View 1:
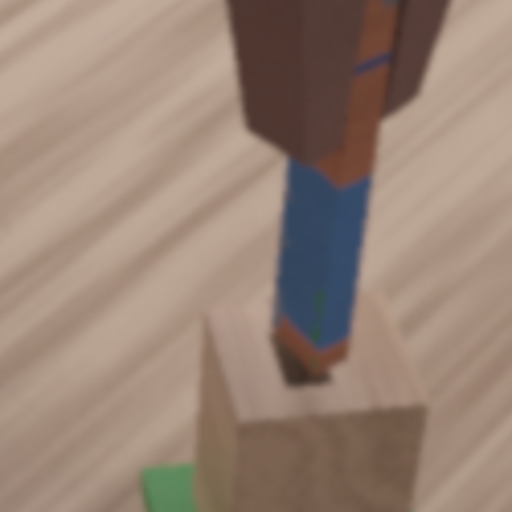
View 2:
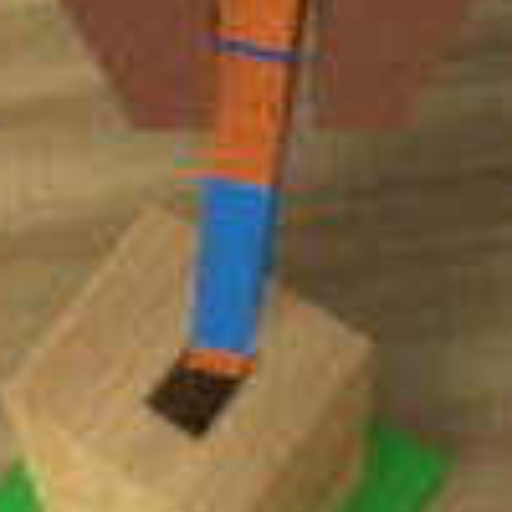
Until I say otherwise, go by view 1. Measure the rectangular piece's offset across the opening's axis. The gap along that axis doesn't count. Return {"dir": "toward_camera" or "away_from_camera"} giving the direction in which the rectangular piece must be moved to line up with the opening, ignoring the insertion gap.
{"dir": "away_from_camera"}
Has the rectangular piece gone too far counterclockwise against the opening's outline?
Yes
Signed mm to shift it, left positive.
1 mm
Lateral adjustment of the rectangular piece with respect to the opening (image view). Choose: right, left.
Left
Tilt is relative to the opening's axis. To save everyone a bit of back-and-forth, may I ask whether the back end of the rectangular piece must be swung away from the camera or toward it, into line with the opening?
Away
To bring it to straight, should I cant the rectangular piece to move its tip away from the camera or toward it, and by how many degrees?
Tip toward the camera, 6°
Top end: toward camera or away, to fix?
away
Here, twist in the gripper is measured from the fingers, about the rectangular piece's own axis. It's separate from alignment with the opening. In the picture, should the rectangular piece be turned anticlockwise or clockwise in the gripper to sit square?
anticlockwise
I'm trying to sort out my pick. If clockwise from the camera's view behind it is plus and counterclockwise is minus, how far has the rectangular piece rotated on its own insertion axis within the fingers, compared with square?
12°
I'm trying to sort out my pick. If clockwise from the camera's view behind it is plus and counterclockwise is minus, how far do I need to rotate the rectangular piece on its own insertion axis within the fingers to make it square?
-12°
